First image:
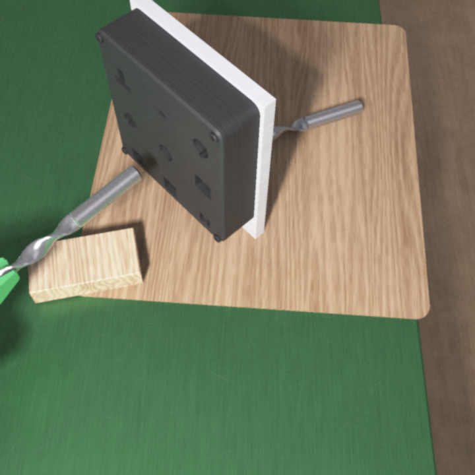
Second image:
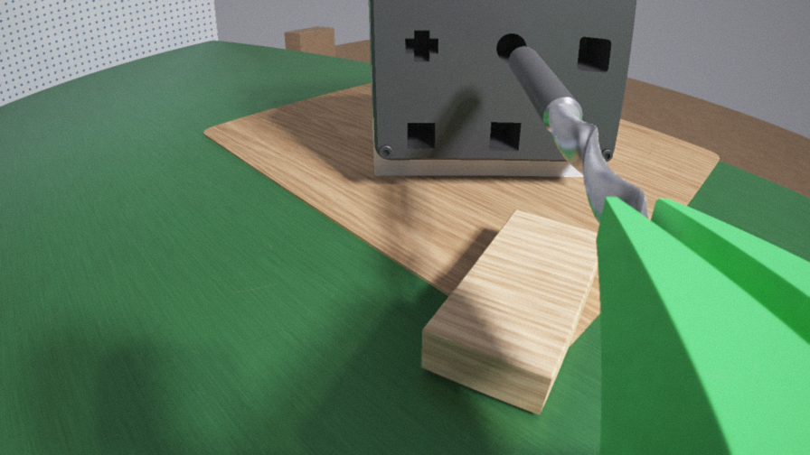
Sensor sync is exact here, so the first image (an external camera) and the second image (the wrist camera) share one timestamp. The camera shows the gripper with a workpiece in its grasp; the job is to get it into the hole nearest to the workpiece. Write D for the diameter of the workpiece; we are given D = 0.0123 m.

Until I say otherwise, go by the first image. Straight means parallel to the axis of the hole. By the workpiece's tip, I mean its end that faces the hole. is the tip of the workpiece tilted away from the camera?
no
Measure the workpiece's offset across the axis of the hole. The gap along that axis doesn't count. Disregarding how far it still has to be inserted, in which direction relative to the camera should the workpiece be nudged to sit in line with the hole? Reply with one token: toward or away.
toward
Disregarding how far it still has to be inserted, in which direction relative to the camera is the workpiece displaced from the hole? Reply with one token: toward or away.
away
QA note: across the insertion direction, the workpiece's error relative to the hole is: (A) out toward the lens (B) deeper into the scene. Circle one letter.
B
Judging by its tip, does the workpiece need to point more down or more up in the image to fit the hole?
down
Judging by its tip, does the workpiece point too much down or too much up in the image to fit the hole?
up
